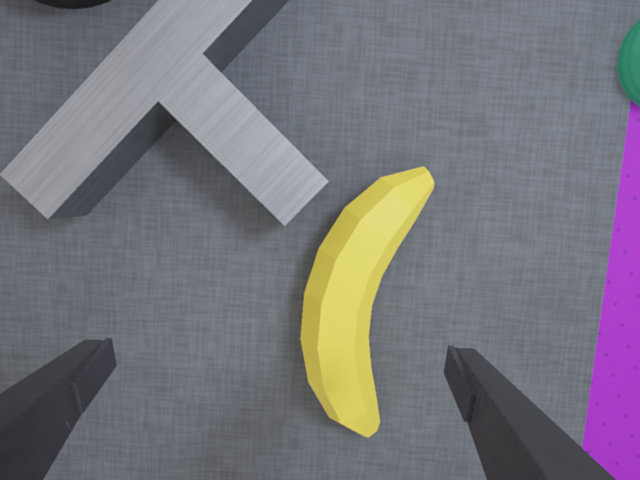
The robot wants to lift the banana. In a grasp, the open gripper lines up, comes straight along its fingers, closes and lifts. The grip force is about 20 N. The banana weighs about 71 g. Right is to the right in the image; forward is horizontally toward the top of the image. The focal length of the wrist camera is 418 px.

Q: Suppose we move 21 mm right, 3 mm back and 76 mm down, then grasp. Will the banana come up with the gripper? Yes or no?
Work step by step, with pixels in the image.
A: Open fingertips: (234, 297) and (440, 302)
Their height above the table: 10 mm
Way in: clear.
The fingers overlap it by 20 mm from their tips.
Width at the pads: 33 mm
Once gripped, the pads press on it about 10° from head-on.
Weight: about 71 g
Center of mass: (352, 301)
The pads can hold that.
Answer: Yes

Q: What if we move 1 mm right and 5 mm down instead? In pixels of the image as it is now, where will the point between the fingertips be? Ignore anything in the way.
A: (285, 348)

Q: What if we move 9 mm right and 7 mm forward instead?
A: (309, 332)
